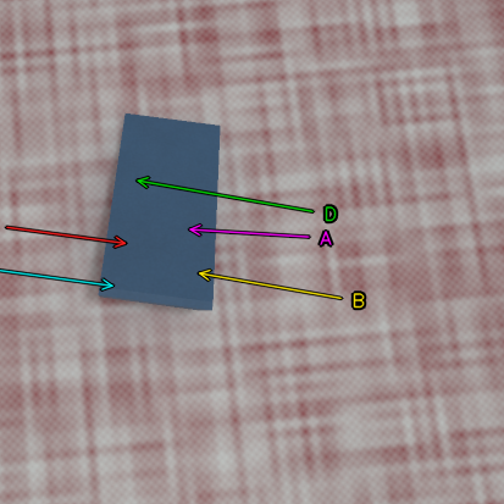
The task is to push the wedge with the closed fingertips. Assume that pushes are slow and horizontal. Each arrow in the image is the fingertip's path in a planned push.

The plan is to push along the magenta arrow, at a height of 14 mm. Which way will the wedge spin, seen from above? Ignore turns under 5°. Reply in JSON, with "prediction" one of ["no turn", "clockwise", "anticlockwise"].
{"prediction": "no turn"}
